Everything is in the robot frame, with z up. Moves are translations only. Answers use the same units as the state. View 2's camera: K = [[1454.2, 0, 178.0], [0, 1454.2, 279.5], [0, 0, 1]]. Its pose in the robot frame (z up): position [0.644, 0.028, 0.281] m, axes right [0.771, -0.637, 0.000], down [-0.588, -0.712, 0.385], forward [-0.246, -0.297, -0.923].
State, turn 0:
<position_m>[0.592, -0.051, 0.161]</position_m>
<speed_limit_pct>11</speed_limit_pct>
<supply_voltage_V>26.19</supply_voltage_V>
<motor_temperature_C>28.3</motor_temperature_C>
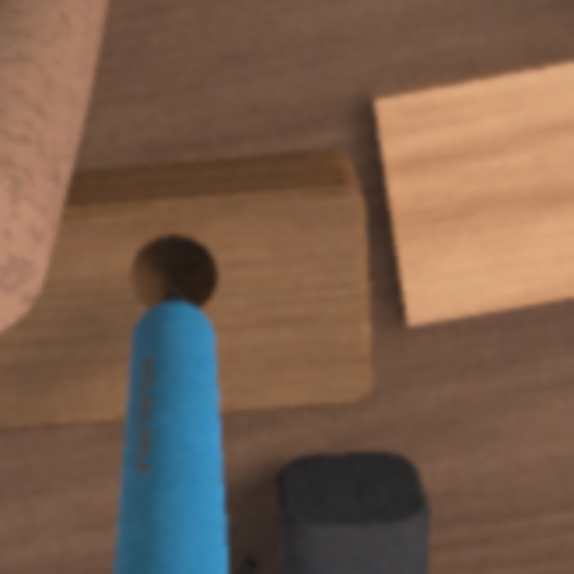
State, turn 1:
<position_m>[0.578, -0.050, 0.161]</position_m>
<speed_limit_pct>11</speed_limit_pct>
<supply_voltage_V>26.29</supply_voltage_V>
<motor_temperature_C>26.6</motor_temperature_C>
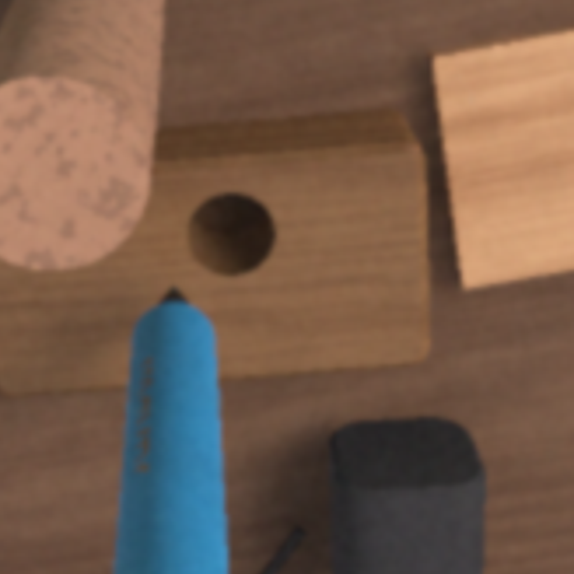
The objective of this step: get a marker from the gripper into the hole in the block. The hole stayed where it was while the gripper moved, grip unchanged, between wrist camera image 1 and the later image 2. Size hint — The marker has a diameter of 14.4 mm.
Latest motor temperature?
26.6 C
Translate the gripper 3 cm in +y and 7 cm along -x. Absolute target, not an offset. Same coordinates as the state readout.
[0.508, -0.020, 0.161]
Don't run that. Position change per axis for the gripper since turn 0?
[-0.014, 0.001, 0.000]
